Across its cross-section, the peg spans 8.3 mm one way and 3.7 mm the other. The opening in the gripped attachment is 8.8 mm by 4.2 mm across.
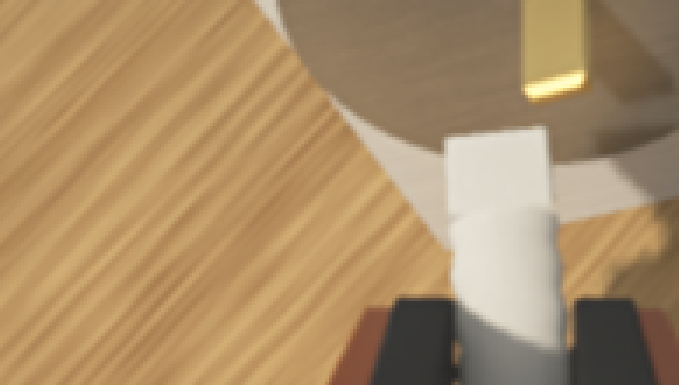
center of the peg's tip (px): (558, 94)
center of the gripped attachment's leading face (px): (498, 150)
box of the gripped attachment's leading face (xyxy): [444, 125, 551, 174]
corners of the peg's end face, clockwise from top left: (533, 96), (579, 84), (584, 93), (538, 105)
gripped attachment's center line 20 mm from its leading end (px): (508, 283)
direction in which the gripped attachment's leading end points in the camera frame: [-0.06, -0.89, 0.46]
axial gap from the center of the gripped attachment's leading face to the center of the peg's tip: 7.9 mm
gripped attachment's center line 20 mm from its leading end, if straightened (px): (497, 279)
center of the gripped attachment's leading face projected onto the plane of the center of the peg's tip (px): (499, 104)
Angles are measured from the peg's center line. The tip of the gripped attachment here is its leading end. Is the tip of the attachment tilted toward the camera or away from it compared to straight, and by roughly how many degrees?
Toward the camera, 3°
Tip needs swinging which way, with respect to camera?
Away from the camera.
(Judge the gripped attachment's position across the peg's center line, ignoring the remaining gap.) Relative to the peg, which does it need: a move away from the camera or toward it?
toward
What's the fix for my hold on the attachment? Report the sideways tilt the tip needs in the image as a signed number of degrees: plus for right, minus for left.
4°
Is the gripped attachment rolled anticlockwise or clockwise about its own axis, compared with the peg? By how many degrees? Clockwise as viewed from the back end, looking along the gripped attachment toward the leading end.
16 degrees clockwise
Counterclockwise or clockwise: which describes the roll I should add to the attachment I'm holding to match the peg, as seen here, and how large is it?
Counterclockwise, 16°.
